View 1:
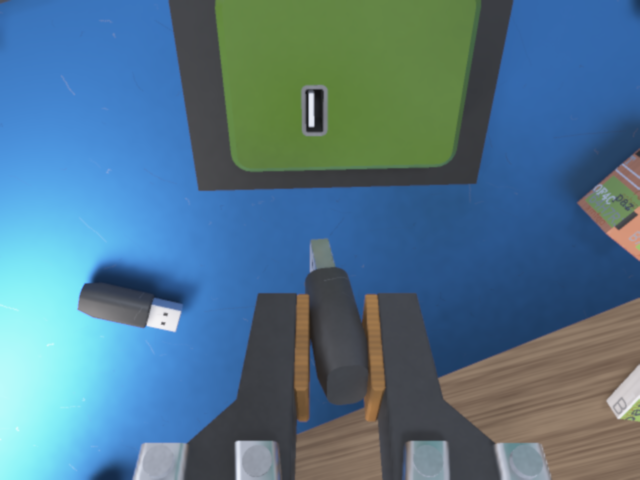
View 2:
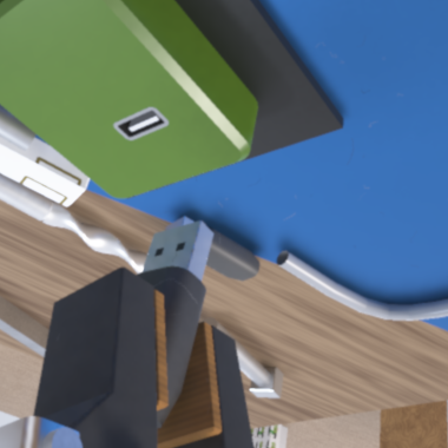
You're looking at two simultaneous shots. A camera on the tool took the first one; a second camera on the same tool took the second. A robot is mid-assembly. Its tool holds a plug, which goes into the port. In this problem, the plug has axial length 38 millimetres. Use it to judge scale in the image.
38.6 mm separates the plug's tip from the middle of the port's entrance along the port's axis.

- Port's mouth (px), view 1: [314, 111]
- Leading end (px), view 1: [318, 258]
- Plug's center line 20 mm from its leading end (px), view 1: [331, 315]
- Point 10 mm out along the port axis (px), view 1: [316, 124]
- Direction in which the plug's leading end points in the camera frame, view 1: [-0.14, -0.58, 0.80]
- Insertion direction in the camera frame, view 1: [-0.05, -0.57, 0.82]
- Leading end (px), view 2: [183, 233]
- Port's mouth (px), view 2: [140, 124]
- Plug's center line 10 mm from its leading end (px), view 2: [171, 274]
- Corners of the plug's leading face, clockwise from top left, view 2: [153, 232], [201, 219], [214, 233], [167, 245]
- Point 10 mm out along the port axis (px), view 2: [131, 153]
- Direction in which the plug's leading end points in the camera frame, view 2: [0.28, -0.78, 0.56]
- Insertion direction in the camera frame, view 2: [0.24, -0.83, 0.50]
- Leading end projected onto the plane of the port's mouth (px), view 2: [216, 94]
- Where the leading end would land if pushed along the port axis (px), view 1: [312, 184]
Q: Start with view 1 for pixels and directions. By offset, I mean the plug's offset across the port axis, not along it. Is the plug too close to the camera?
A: No.
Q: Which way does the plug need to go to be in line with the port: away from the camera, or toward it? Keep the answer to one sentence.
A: It needs to go toward the camera.
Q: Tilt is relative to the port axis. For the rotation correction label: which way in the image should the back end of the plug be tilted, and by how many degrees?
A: Left, 5°
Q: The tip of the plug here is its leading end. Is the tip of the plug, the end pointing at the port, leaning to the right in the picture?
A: No
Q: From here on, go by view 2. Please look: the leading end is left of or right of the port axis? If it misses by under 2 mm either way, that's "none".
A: Right
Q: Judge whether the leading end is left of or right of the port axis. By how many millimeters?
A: 15.8 mm right
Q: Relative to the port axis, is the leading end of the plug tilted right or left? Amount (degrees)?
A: 3° right
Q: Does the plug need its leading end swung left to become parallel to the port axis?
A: Yes
